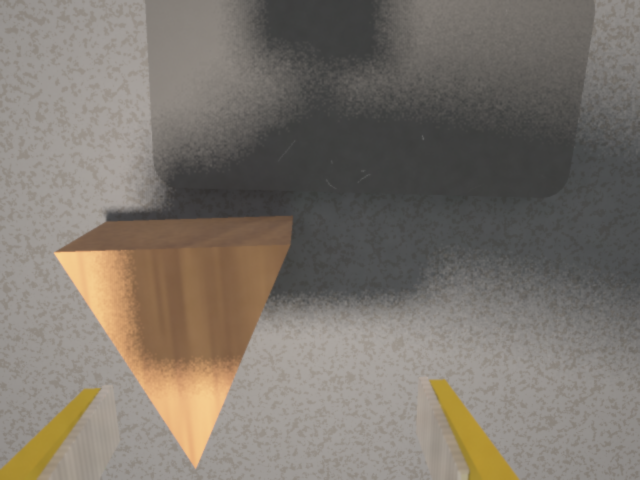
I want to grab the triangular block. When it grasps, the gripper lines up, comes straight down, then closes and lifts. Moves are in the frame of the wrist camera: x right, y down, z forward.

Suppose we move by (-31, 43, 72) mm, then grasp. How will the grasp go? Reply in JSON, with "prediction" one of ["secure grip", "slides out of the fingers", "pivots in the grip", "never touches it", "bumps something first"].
{"prediction": "never touches it"}

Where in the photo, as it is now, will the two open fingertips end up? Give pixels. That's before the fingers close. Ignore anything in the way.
(110, 460) and (301, 455)

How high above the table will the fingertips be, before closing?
21 mm

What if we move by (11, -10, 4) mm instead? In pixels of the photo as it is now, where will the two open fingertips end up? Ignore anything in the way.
(169, 366) and (458, 358)

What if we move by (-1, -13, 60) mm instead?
(180, 320) and (382, 315)

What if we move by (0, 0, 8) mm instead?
(129, 402) and (411, 394)

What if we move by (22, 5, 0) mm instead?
(209, 432) and (508, 424)

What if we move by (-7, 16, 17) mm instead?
(116, 450) and (379, 442)
